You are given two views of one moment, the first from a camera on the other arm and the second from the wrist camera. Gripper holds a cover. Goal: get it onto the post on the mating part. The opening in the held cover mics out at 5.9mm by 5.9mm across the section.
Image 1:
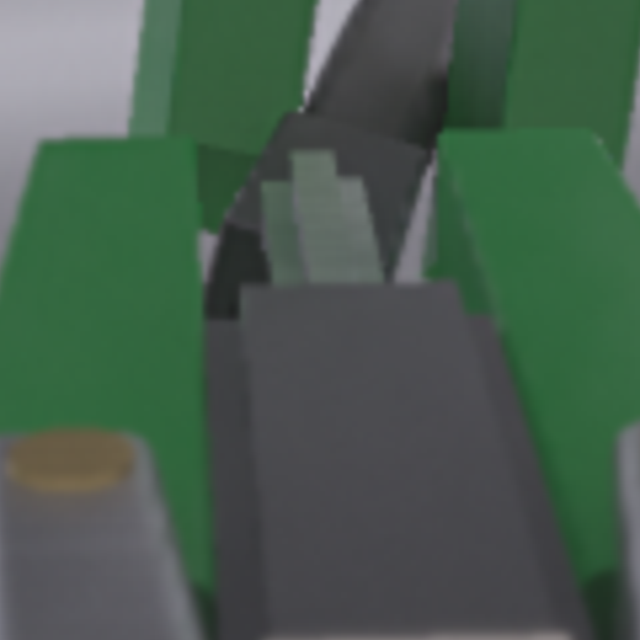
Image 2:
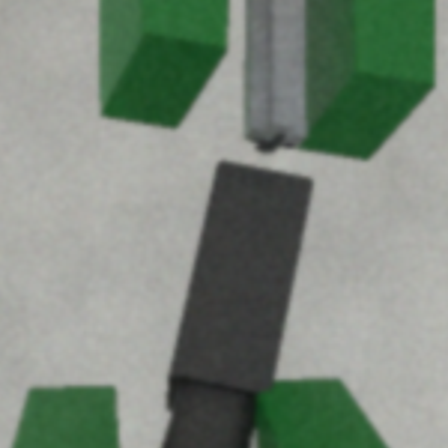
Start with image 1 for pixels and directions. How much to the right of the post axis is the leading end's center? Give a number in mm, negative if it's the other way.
-2.5
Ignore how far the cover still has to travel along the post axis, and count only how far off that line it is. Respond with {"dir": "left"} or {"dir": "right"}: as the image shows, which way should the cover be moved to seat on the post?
{"dir": "right"}
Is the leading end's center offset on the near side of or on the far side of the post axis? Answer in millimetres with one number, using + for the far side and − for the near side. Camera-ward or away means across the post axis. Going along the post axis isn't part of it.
7.3
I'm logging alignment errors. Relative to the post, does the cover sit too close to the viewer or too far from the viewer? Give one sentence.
It sits too far from the viewer.
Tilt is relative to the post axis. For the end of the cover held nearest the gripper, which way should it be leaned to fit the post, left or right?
left
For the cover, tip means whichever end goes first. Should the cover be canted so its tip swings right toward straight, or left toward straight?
Right
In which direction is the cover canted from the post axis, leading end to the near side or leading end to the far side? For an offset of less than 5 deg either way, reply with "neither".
neither
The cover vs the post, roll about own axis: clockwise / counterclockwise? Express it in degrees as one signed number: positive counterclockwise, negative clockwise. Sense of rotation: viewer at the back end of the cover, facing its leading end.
15
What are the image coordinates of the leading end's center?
(283, 320)
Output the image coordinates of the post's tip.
(311, 196)
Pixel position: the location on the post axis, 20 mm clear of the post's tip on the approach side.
(294, 96)
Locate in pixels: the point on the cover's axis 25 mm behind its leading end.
(342, 190)
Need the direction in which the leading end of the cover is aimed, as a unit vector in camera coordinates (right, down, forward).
[-0.14, 0.27, -0.95]
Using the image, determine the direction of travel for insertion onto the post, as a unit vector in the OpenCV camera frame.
[0.05, 0.28, -0.96]
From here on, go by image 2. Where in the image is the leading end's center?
(262, 191)
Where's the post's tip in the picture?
(274, 143)
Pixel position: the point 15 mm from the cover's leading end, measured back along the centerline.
(233, 326)
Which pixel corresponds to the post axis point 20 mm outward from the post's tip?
(274, 340)
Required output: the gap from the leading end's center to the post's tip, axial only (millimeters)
1.2
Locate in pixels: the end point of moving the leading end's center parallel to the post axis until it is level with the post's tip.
(262, 180)
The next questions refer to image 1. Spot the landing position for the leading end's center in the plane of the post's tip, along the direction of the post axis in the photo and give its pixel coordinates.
(284, 327)
